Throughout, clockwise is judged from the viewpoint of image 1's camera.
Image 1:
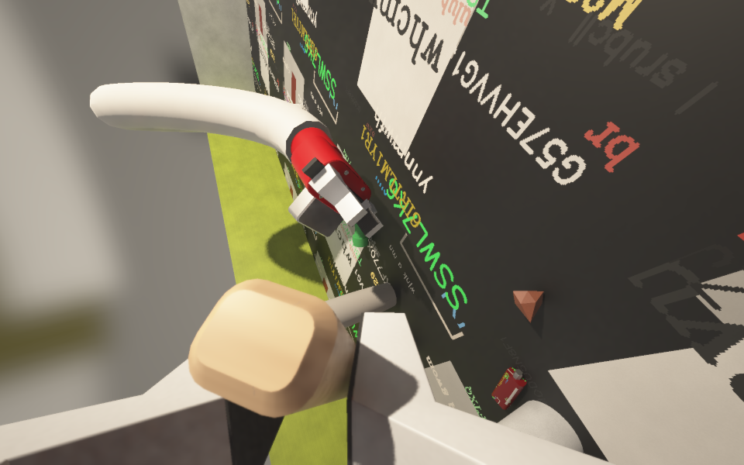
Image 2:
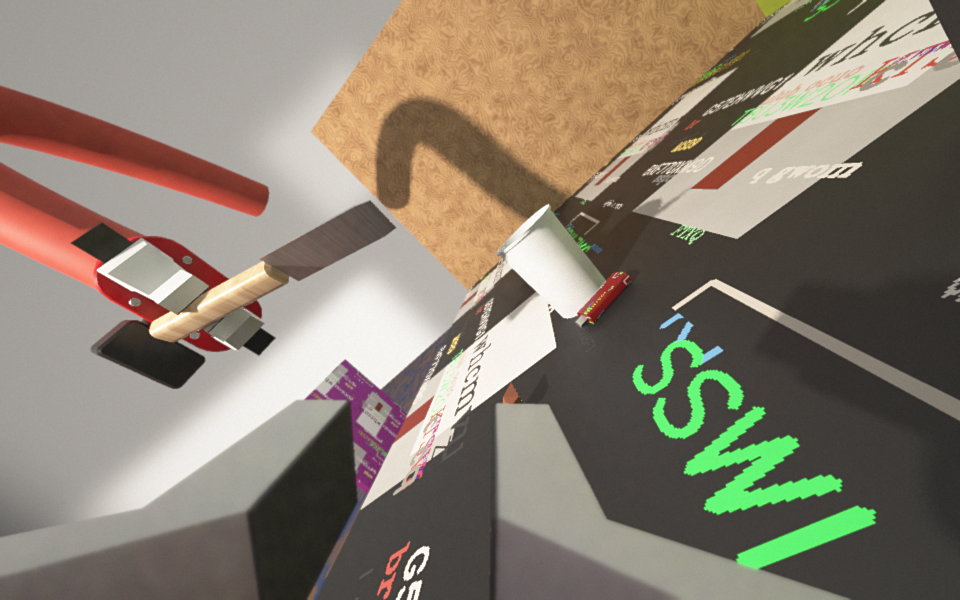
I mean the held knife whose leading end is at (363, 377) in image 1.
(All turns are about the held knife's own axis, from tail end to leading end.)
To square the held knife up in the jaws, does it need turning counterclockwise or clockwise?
counterclockwise

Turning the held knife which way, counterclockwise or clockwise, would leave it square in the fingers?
counterclockwise
